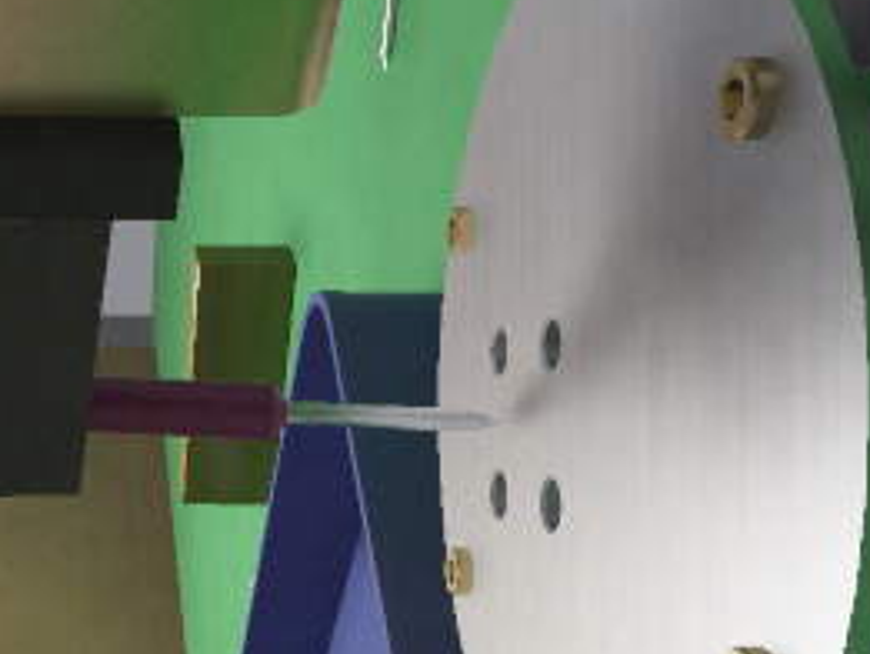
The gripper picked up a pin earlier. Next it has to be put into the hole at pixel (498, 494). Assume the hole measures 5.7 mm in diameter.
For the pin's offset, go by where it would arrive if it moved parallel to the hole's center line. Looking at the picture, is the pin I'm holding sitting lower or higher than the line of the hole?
higher
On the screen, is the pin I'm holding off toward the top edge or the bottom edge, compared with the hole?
top
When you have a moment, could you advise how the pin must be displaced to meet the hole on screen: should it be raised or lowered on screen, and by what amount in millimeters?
Lowered, 8.8 mm
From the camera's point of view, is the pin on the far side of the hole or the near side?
The near side
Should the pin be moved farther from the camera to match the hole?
Yes
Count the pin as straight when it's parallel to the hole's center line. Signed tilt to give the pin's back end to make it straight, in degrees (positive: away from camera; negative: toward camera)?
-2°
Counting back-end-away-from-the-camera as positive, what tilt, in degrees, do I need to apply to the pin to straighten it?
-2 degrees
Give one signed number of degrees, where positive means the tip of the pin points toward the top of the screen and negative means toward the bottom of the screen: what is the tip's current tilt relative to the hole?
-2
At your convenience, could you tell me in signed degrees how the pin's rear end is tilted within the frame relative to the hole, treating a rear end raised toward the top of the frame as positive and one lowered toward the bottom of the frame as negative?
+2°
